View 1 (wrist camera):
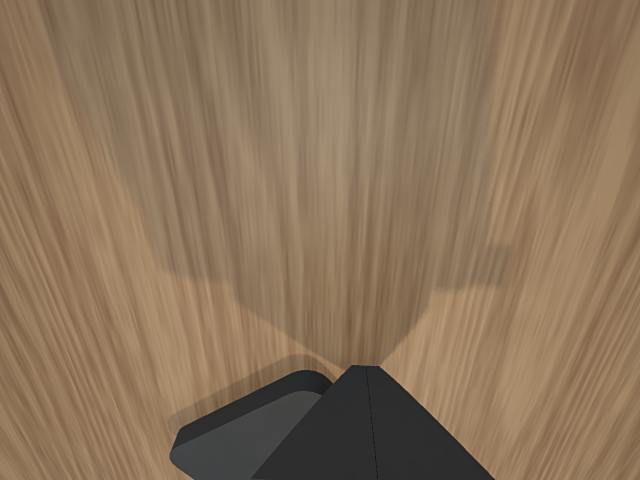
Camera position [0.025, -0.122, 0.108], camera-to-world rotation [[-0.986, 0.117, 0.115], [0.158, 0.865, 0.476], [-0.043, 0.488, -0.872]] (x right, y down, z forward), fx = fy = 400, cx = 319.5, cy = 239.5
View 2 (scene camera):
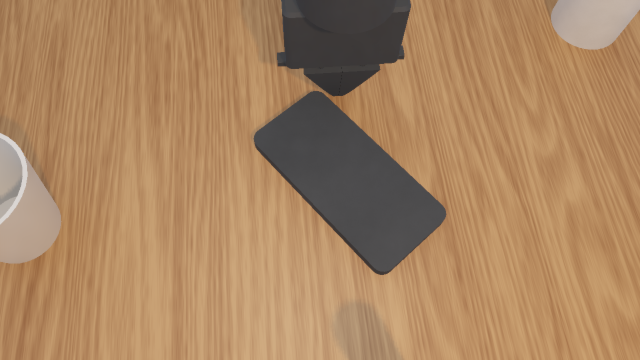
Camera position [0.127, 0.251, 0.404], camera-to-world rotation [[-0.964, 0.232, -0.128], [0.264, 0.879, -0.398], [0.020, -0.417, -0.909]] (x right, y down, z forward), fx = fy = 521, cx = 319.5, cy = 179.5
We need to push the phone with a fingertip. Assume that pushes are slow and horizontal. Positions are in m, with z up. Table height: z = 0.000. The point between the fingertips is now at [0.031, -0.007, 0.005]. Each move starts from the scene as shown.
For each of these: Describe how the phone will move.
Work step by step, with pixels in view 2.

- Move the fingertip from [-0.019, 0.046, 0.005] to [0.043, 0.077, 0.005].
Center of mass: [346, 176]
Path: [408, 126] to [351, 172]
The line of the push goes through the center of mass.
That leaves almost no lever to turn it.
Answer: It slides along with almost no turn.

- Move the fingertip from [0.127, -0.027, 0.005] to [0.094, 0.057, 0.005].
Center of mass: [346, 176]
Path: [229, 93] to [287, 165]
Looking along the push, its line passes 0.035 m right of the center of mass.
Pushing on the right turns it counterclockwise.
Answer: It slides, and turns counterclockwise by about 15° (seen from above).

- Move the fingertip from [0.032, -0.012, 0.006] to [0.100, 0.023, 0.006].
Center of mass: [346, 176]
Path: [335, 85] to [271, 133]
Looking along the push, its line passes 0.074 m right of the center of mass.
Pushing on the right turns it counterclockwise.
Answer: It slides, and turns counterclockwise by about 35° (seen from above).

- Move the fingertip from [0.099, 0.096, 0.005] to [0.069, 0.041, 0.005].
Center of mass: [346, 176]
Path: [292, 209] to [311, 143]
Looking along the push, its line passes 0.036 m left of the center of mass.
Pushing on the left turns it clockwise.
Answer: It slides, and turns clockwise by about 30° (seen from above).

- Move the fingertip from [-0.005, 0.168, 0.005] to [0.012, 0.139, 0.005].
Center of mass: [346, 176]
Path: [442, 259] to [410, 230]
Looking along the push, its line passes 0.002 m right of the center of mass.
That leaves almost no lever to turn it.
Answer: It slides along with almost no turn.

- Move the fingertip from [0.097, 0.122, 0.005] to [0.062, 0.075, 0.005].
Center of mass: [346, 176]
Path: [304, 238] to [329, 175]
Looking along the push, its line passes 0.014 m left of the center of mass.
Pushing on the left turns it clockwise.
Answer: It slides, and turns clockwise by about 15° (seen from above).

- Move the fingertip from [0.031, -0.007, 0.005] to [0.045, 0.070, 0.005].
Center of mass: [346, 176]
Path: [337, 90] to [346, 165]
Looking along the push, its line passes 0.001 m left of the center of mass.
The fingertip meets that side 53° from head-on, so it slides along it, and the force ends up right of the center of mass.
That turns it counterclockwise.
Answer: It slides, and turns counterclockwise by about 20° (seen from above).

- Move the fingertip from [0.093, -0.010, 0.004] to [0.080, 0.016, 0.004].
Center of mass: [346, 176]
Path: [270, 101] to [291, 122]
The line of the push goes through the center of mass.
That leaves almost no lever to turn it.
Answer: It slides along with almost no turn.
